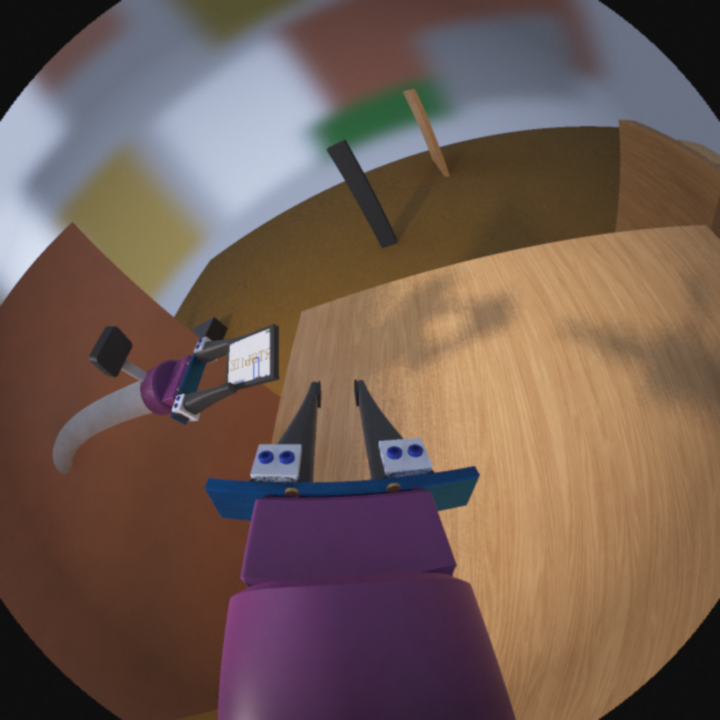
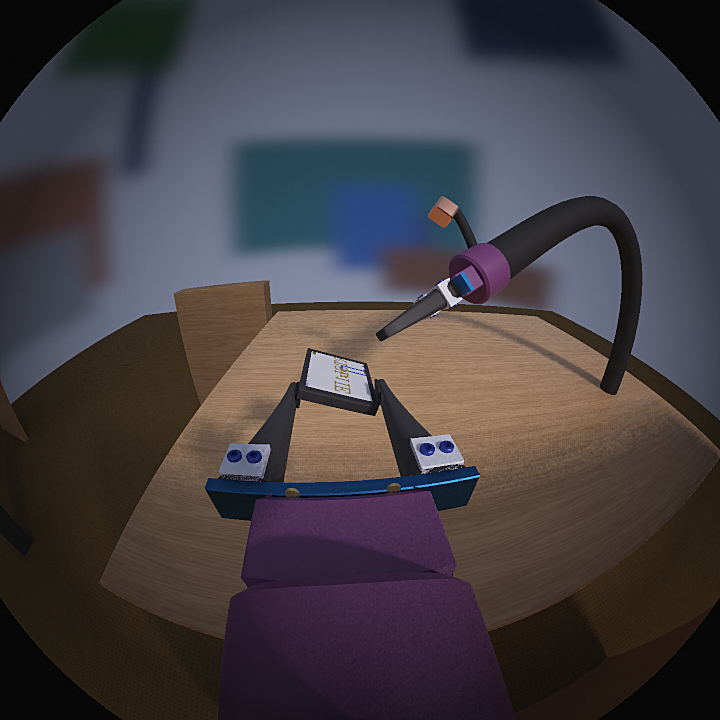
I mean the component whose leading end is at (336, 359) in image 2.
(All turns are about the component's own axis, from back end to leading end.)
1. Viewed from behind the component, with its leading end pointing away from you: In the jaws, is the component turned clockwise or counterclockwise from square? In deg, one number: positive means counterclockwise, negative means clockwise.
-18

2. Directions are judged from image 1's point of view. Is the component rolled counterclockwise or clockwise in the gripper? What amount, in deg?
Counterclockwise, 18 degrees
